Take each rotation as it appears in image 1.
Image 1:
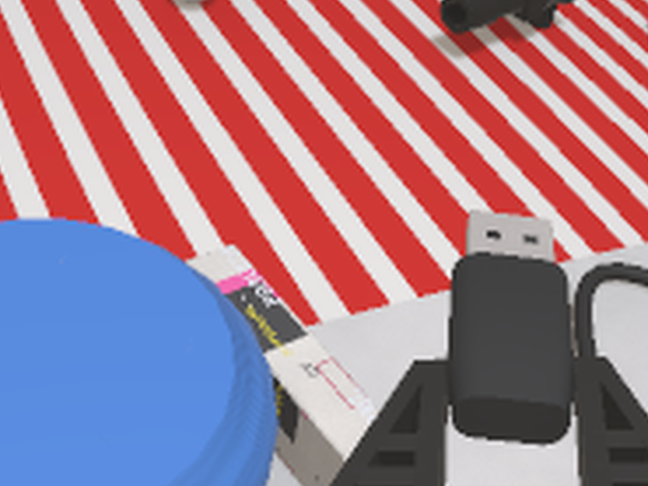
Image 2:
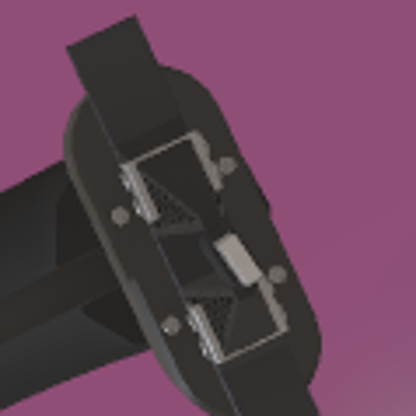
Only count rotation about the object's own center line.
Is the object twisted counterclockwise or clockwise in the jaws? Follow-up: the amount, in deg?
clockwise, 10.0 deg
